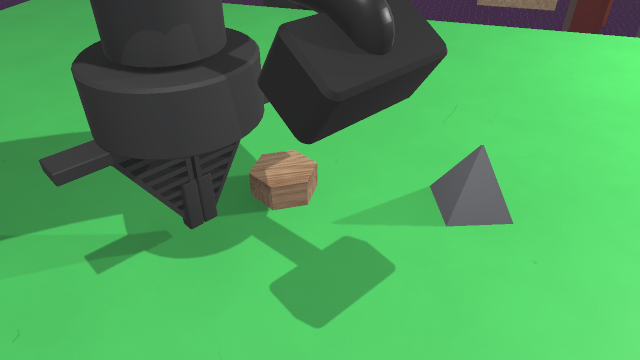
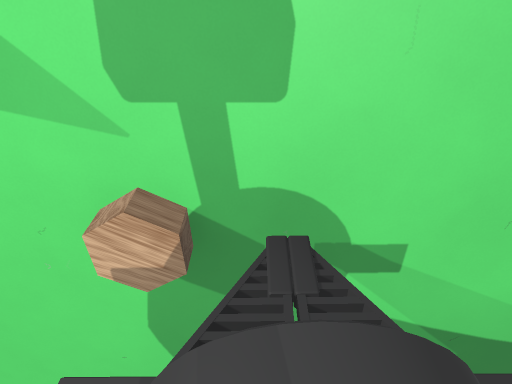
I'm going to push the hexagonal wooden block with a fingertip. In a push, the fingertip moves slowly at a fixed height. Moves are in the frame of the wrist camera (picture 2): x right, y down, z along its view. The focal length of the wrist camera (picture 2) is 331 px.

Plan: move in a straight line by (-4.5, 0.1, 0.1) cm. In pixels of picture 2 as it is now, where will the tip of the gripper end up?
(172, 244)

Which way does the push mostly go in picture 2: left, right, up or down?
left

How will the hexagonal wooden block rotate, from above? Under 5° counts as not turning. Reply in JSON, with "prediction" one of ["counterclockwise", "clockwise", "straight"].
{"prediction": "straight"}
